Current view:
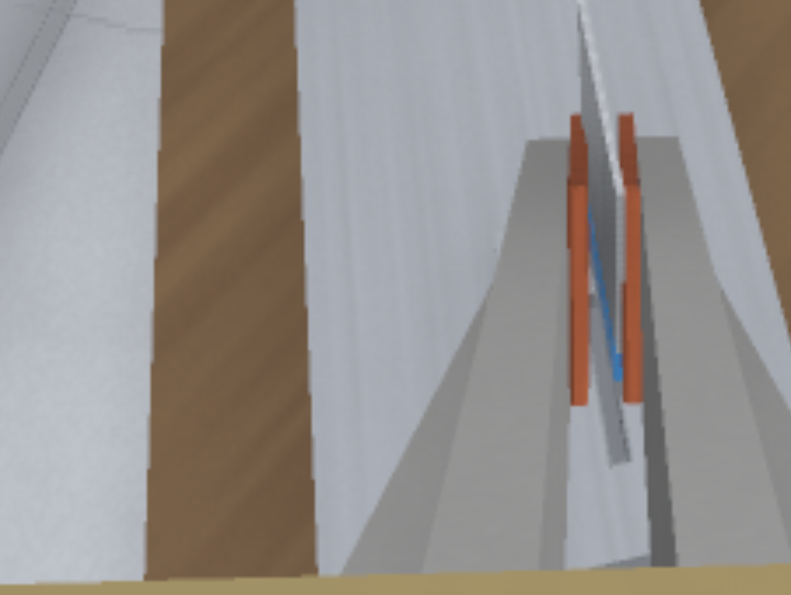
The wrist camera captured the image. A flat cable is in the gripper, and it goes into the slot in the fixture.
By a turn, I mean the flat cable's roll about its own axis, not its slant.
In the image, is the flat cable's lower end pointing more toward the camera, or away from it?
away
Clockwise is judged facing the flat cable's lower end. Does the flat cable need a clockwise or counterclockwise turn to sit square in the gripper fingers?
counterclockwise
